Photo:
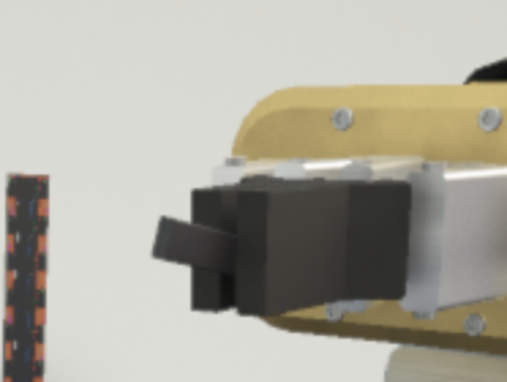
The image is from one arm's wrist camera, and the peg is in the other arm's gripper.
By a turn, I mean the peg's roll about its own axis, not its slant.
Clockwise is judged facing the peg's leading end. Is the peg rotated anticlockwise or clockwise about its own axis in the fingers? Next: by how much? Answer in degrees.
clockwise, 7 deg
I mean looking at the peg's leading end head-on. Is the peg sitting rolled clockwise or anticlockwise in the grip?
clockwise
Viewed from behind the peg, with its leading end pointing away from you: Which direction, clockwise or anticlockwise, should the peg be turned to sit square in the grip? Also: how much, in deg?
clockwise, 7 deg
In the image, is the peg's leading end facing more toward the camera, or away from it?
toward
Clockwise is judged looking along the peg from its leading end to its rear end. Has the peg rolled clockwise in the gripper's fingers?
yes
